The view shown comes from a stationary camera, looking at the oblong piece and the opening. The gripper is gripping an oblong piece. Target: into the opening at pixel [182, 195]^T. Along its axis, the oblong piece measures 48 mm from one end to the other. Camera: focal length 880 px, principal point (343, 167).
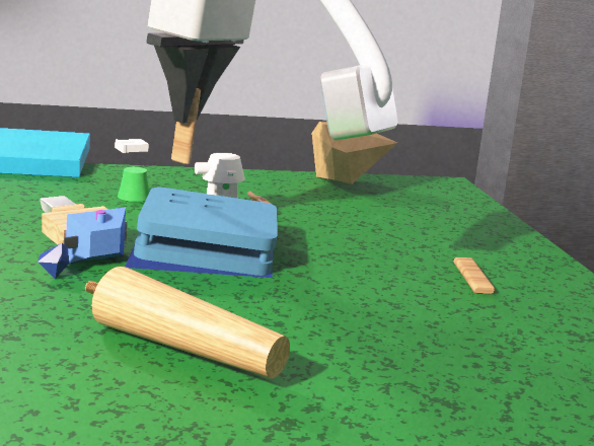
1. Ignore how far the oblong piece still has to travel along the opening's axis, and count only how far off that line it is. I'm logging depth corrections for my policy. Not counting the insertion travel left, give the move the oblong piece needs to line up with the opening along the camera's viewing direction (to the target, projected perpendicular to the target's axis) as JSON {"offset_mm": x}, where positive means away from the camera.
{"offset_mm": -6.9}

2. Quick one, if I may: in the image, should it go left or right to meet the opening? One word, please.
right

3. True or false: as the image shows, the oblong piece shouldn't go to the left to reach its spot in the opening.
True
